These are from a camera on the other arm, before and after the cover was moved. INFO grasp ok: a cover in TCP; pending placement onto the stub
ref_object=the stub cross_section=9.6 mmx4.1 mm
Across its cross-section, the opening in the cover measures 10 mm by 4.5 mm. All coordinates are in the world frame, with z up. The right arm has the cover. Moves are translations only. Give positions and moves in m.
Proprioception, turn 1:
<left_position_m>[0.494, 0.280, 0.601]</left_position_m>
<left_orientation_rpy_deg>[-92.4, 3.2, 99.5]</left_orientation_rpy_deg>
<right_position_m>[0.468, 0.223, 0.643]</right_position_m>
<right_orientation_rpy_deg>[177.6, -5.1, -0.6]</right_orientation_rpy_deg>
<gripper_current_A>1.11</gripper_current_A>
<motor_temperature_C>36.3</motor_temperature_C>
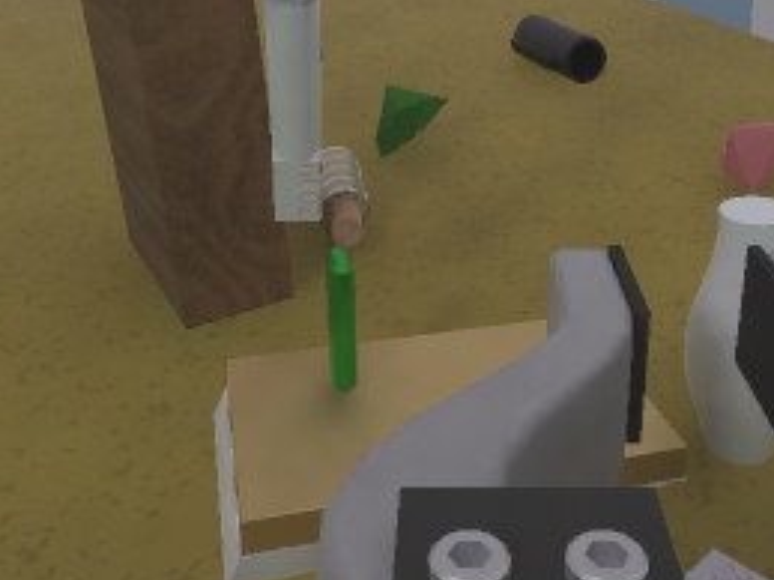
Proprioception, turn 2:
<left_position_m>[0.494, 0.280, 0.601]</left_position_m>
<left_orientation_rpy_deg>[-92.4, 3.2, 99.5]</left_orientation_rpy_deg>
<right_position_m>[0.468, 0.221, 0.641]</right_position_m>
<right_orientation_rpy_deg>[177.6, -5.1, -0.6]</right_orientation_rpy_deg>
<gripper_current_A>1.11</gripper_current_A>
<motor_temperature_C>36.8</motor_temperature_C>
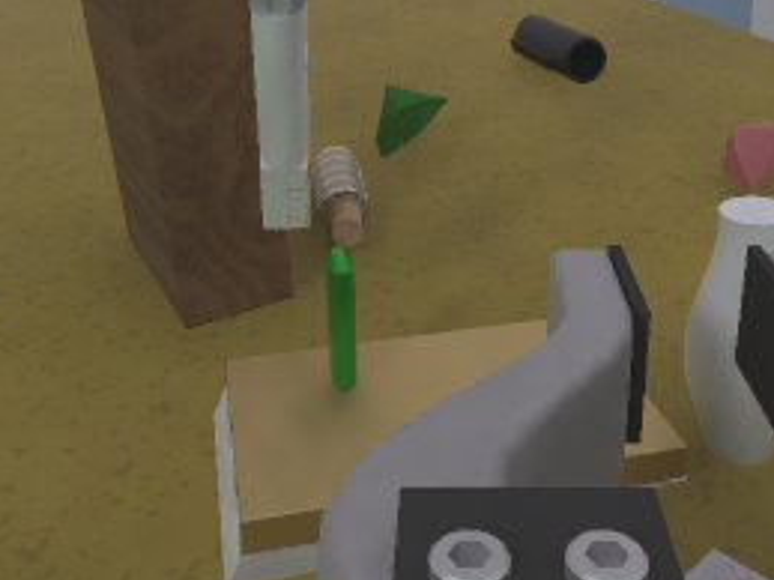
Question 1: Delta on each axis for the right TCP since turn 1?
[0.000, -0.002, -0.002]
